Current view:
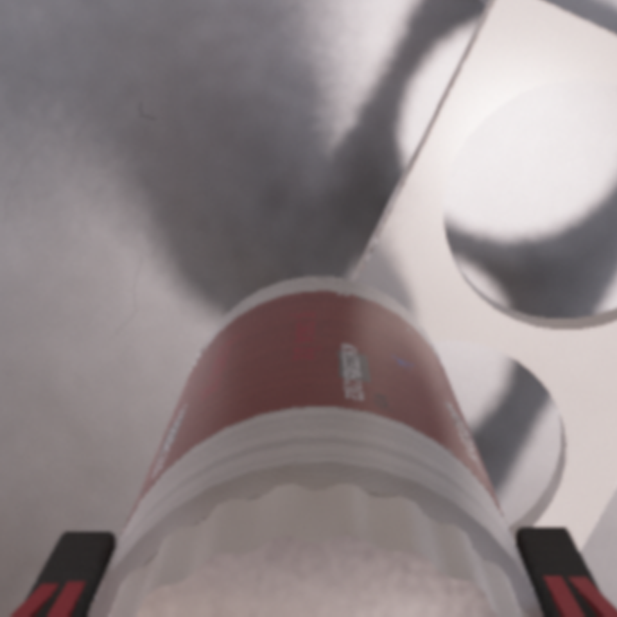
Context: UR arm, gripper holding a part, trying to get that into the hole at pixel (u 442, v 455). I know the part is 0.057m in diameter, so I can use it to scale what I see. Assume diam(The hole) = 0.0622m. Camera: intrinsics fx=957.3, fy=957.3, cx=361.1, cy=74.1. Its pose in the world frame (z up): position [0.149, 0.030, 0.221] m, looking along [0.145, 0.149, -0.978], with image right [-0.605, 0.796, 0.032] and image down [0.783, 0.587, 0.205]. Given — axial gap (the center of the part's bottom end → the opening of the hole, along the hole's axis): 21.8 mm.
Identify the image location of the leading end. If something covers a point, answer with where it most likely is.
x=318, y=404
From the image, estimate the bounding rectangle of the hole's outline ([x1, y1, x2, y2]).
[317, 340, 566, 564]
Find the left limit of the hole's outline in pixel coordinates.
x=317, y=468
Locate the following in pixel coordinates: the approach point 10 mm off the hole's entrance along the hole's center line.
x=447, y=480
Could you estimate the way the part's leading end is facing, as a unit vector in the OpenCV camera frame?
[-0.04, -0.01, 1.00]
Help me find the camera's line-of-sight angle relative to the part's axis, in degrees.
20°
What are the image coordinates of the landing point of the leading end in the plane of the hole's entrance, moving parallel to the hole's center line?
x=319, y=355
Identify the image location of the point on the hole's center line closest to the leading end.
x=453, y=513
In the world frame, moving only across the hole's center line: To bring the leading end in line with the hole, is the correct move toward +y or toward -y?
+y
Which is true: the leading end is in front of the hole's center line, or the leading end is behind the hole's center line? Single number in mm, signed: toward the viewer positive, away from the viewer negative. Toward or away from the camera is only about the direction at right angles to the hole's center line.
30.4
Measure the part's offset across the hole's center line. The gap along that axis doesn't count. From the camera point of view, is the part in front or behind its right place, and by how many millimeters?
In front, 30.4 mm
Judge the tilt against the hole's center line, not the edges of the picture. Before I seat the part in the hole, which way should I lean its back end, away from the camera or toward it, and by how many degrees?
Away from the camera, by 11 degrees.
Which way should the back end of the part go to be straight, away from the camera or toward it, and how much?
Away from the camera, 11 degrees.
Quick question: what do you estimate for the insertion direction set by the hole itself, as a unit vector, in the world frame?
[0.00, 0.00, -1.00]
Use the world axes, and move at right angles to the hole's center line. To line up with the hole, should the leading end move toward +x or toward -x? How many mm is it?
+x, 3.8 mm
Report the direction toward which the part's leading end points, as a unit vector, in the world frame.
[0.16, 0.11, -0.98]
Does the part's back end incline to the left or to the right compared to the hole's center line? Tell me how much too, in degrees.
Right, 2°
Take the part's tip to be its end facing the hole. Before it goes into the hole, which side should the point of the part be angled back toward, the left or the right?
It should be angled back toward the right.
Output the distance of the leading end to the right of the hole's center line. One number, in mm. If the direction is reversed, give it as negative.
-27.5
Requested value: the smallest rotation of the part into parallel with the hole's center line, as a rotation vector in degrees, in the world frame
[-6, 9, 0]
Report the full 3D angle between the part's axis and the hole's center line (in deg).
11°
